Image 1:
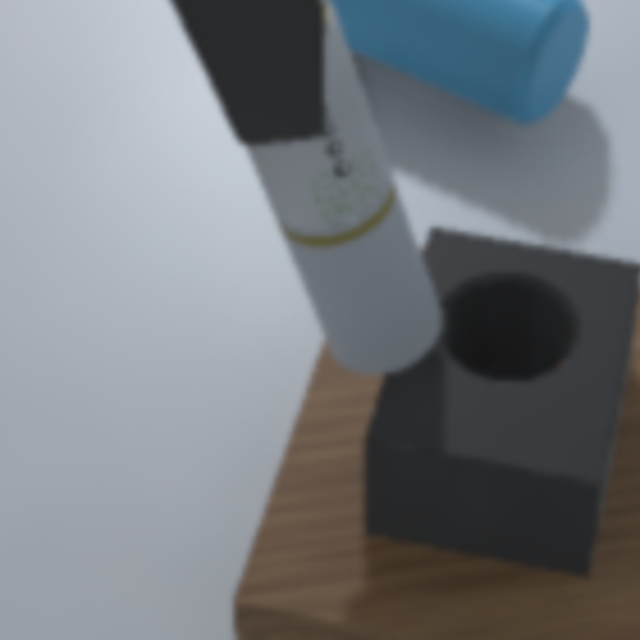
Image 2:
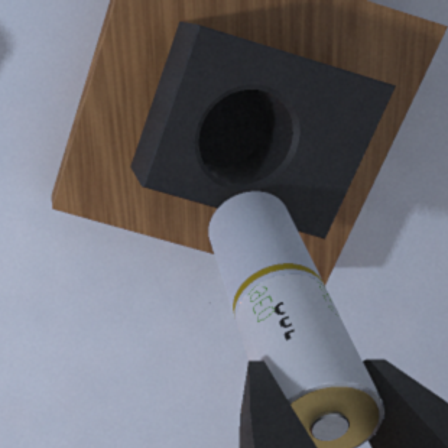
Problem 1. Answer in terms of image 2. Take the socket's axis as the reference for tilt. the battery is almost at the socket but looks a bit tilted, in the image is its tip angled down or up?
its tip is angled up.
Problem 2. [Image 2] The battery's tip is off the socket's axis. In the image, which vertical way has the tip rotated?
Up
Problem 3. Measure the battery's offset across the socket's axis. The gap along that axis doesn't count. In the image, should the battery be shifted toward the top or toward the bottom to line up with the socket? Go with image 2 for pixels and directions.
Toward the top
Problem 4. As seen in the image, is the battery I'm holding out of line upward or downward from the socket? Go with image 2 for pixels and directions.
downward
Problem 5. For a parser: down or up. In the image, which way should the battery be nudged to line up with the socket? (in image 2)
up
